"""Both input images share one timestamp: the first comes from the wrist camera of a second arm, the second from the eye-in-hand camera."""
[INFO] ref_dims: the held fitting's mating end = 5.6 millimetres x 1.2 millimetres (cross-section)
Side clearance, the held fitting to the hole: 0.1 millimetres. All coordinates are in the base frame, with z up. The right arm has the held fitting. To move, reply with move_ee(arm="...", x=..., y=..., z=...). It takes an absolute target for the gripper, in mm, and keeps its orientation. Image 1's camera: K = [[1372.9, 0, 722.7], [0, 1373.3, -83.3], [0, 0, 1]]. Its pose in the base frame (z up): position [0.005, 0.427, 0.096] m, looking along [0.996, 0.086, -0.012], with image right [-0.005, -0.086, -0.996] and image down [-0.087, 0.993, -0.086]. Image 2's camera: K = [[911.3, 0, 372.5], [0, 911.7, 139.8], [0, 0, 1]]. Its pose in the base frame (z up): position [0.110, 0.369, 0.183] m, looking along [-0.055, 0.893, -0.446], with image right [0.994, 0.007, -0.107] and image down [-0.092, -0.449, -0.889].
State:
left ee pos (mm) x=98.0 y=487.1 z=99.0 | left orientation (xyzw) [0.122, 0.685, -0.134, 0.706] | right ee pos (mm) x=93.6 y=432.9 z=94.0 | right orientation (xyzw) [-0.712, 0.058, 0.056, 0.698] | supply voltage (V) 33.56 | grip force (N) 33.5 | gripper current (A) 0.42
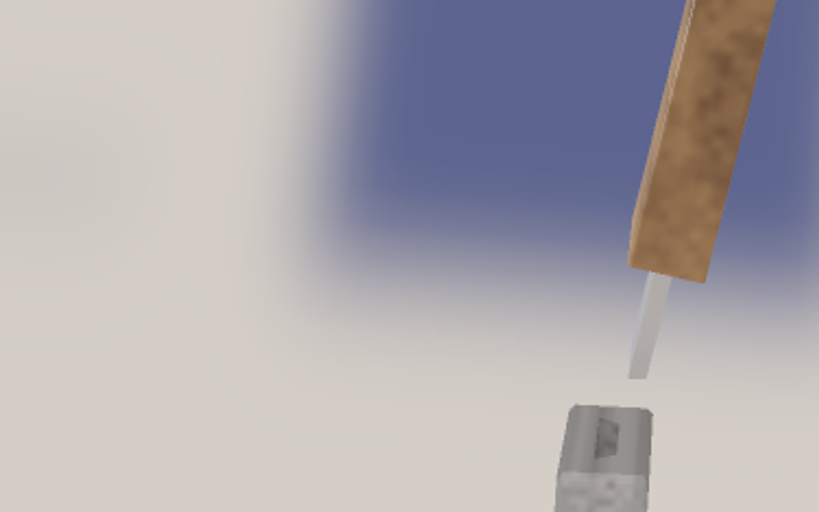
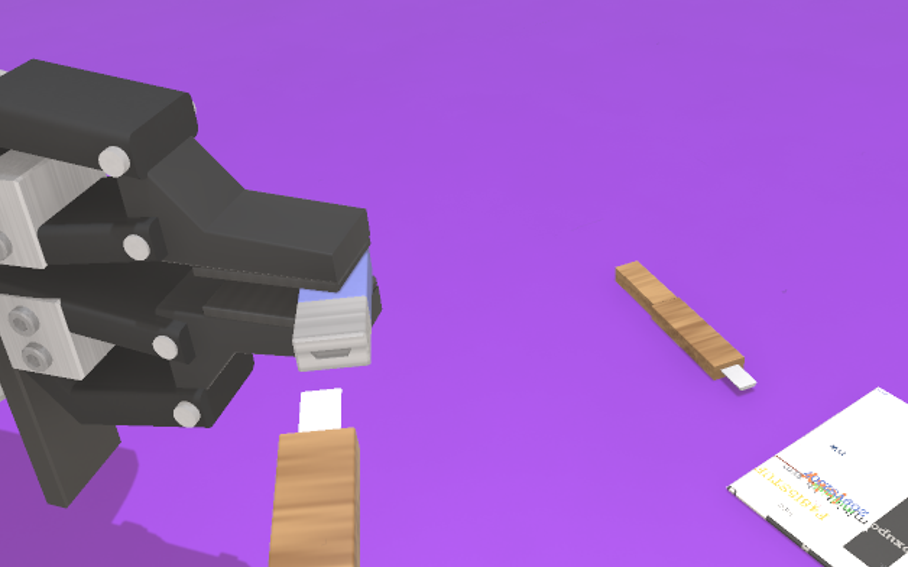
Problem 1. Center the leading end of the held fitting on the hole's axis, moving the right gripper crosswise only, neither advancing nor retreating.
move_ee(arm="right", x=94.8, y=432.9, z=95.8)
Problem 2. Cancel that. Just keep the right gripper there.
move_ee(arm="right", x=93.6, y=432.9, z=94.0)
